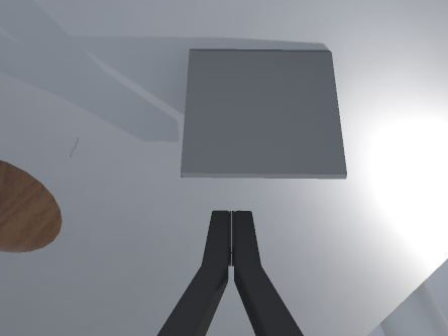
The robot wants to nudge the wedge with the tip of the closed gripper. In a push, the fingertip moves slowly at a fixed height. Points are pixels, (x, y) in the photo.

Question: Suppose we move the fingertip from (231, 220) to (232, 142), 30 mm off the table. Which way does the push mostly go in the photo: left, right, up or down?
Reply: up

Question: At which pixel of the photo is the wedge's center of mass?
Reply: (259, 113)

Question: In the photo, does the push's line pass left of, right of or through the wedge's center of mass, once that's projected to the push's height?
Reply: Left of it

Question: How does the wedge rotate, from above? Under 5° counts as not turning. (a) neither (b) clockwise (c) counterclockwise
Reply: b
